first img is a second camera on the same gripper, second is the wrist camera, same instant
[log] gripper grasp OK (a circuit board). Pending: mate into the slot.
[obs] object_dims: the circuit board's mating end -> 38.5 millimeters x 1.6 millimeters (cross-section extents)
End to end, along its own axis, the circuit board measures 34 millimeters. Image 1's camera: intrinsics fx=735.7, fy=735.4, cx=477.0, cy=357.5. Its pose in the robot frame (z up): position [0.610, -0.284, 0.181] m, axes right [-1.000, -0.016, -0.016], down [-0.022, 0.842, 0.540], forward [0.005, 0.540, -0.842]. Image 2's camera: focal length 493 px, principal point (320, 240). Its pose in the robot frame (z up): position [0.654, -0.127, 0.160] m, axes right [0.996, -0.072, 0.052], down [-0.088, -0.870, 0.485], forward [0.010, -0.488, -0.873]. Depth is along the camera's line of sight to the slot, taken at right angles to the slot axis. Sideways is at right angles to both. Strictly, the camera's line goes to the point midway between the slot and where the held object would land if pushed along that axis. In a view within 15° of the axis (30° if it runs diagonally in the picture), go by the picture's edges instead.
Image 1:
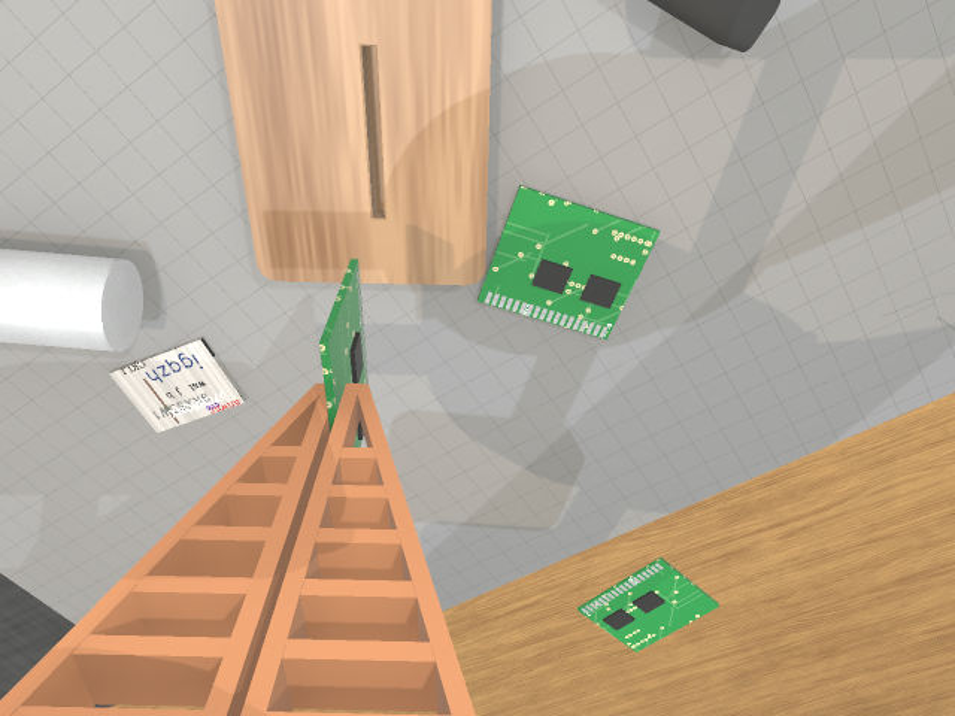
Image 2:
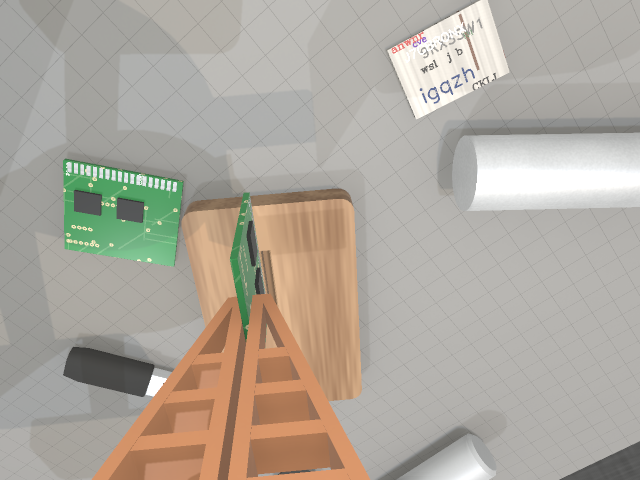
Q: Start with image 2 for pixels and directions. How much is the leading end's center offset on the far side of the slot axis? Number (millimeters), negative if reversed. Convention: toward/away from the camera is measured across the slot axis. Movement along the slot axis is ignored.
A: -35.8
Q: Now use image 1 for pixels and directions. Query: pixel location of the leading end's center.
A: (361, 336)
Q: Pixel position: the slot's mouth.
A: (373, 138)
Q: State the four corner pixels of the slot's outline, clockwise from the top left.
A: (361, 46), (374, 46), (384, 219), (372, 218)
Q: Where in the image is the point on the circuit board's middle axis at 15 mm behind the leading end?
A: (350, 373)
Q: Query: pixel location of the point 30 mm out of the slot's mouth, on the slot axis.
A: (353, 181)
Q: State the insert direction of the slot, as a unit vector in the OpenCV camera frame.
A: [0.02, -0.54, 0.84]
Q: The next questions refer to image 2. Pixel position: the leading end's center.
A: (256, 254)
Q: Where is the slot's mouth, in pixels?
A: (271, 297)
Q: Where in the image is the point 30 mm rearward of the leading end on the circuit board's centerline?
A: (248, 319)
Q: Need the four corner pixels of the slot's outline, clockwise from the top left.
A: (260, 251), (269, 251), (281, 338), (274, 339)
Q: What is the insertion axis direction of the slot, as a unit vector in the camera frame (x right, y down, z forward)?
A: [-0.05, -0.48, 0.87]
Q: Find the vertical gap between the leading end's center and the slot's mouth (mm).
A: 29.3 mm
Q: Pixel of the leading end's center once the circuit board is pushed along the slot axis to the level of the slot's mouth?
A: (261, 209)
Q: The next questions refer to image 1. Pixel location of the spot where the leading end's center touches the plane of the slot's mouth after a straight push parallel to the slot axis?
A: (378, 278)
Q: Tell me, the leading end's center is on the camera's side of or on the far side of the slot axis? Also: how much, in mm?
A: far side, 34.2 mm
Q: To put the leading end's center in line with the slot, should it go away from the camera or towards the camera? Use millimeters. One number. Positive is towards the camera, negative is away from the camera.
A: +34.2
